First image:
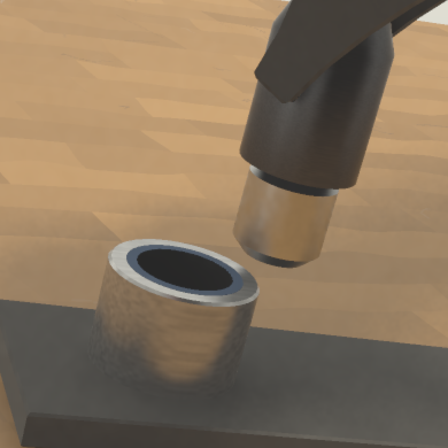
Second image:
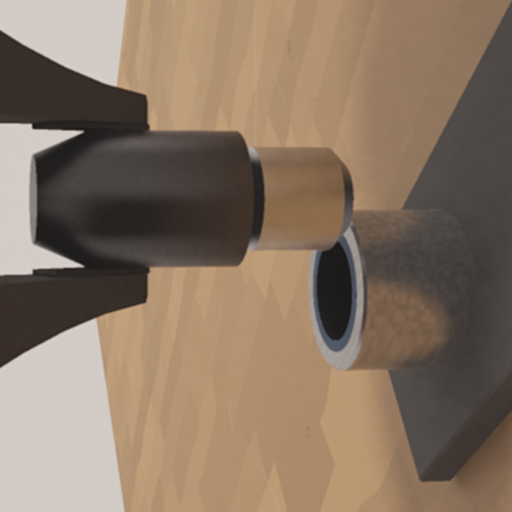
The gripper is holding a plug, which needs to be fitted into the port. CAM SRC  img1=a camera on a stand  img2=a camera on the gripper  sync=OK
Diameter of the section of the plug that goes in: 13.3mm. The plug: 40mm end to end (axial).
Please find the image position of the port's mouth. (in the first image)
(185, 269)
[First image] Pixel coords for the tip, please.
(272, 254)
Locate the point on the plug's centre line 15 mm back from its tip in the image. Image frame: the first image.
(299, 159)
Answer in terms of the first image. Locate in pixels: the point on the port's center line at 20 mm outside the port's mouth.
(218, 136)
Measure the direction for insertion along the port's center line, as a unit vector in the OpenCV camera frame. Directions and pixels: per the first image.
[-0.24, 0.89, 0.39]
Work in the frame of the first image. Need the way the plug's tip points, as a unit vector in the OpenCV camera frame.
[-0.24, 0.89, 0.39]
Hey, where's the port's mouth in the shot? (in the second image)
(333, 289)
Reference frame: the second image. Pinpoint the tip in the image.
(340, 198)
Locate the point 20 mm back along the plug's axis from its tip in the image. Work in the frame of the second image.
(188, 198)
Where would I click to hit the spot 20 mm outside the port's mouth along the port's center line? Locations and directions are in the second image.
(190, 291)
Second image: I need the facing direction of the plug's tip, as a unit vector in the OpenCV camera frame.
[0.99, 0.00, 0.11]
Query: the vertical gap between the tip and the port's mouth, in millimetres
2.2
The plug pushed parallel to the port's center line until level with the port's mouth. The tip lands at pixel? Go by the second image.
(357, 198)
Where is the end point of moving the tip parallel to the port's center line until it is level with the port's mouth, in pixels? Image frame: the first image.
(269, 268)
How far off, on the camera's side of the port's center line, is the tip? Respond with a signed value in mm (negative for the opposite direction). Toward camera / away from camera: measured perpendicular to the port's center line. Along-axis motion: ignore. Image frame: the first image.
-9.4
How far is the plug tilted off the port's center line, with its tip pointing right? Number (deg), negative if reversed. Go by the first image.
0
